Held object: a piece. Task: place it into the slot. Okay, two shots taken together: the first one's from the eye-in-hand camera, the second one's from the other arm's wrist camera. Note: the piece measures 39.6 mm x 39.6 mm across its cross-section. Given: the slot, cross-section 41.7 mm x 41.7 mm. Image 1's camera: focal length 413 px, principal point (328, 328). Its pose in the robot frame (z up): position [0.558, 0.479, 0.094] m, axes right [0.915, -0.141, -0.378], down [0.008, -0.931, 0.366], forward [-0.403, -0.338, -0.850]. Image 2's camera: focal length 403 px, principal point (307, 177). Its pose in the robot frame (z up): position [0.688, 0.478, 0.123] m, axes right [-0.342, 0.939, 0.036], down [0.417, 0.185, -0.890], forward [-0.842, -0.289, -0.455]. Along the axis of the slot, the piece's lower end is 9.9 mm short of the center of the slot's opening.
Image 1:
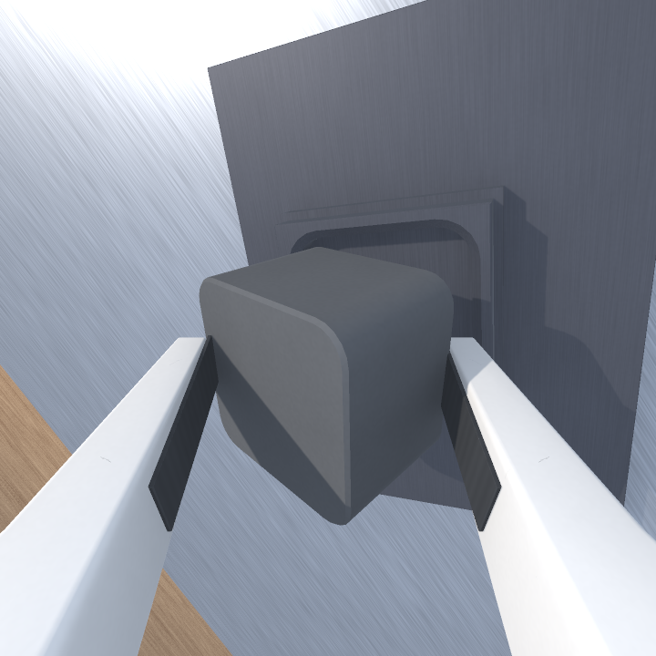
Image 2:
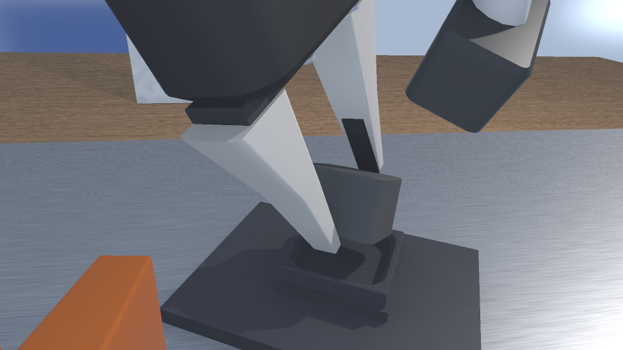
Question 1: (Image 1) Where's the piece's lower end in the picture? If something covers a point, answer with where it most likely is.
(369, 342)
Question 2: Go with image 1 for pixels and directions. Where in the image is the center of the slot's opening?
(381, 320)
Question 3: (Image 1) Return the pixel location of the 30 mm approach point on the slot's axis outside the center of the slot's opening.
(337, 378)
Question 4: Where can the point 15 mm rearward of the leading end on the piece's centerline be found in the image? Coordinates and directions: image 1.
(321, 368)
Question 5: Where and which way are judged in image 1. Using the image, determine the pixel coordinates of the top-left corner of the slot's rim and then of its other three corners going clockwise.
(291, 241), (469, 225), (474, 402), (316, 390)
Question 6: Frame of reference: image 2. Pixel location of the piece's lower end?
(343, 229)
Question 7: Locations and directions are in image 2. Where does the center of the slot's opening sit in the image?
(345, 247)
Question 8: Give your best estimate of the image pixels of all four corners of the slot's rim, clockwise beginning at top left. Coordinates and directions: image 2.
(318, 216), (394, 234), (378, 285), (289, 261)
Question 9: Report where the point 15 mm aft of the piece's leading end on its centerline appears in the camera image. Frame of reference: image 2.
(349, 199)
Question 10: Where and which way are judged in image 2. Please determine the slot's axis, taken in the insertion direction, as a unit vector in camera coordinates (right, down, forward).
[-0.04, 0.89, 0.45]
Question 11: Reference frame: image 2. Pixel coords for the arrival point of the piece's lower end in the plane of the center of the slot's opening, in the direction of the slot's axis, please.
(341, 246)
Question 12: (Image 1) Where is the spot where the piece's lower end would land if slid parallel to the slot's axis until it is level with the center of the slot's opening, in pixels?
(381, 326)
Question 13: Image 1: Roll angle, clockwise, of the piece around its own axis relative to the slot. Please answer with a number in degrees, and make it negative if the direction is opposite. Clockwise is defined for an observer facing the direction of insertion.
8.2
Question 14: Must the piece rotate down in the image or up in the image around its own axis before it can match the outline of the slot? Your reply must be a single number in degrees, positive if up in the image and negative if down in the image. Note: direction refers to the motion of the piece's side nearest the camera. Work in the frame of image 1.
8.2
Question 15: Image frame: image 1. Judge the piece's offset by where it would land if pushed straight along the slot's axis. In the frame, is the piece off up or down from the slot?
down
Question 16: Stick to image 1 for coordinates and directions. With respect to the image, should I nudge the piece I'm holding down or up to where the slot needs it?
up
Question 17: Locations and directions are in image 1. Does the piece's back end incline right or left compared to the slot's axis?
left
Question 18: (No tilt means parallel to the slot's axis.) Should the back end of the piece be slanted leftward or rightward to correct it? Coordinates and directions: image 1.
It should be slanted rightward.
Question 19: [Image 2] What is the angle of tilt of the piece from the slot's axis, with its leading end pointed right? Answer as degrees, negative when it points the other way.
-5.3
